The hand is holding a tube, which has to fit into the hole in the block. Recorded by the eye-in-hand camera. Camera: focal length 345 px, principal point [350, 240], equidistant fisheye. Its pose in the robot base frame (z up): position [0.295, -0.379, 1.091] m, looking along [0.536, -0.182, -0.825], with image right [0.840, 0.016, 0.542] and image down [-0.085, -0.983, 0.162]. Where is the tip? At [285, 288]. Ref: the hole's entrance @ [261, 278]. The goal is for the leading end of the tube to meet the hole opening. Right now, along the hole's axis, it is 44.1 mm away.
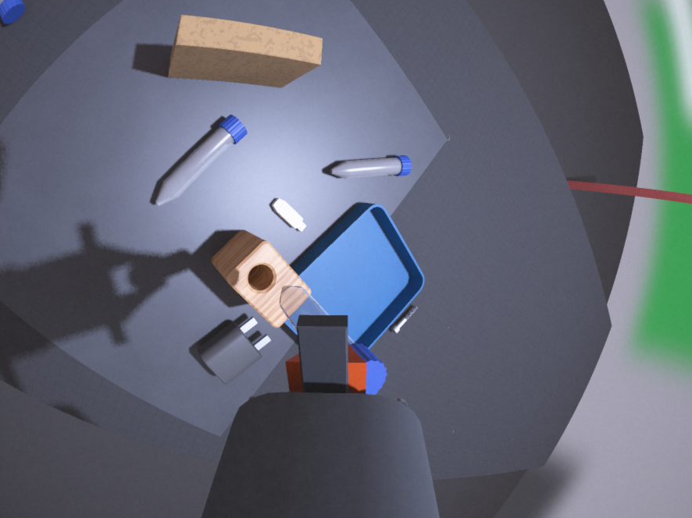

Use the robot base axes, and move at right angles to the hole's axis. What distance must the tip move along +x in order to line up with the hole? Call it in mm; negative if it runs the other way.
0.4

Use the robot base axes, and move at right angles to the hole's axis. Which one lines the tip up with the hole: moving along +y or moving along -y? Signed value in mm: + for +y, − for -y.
-5.8

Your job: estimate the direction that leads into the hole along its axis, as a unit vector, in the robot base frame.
[0.00, 0.00, -1.00]

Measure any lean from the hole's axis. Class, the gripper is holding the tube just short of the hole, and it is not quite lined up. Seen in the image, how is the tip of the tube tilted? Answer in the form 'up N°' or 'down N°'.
up 7°

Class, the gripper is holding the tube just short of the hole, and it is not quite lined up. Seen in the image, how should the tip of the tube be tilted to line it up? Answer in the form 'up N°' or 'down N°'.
down 7°

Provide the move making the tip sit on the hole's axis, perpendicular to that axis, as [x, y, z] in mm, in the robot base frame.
[0.4, -5.8, 0.0]

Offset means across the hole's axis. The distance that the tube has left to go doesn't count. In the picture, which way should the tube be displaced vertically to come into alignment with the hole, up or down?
Down

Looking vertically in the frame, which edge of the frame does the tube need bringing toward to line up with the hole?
The bottom edge
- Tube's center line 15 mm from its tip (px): [294, 300]
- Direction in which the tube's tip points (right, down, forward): [-0.48, -0.29, 0.83]
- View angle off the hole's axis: 24 degrees
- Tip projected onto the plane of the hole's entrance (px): [260, 270]
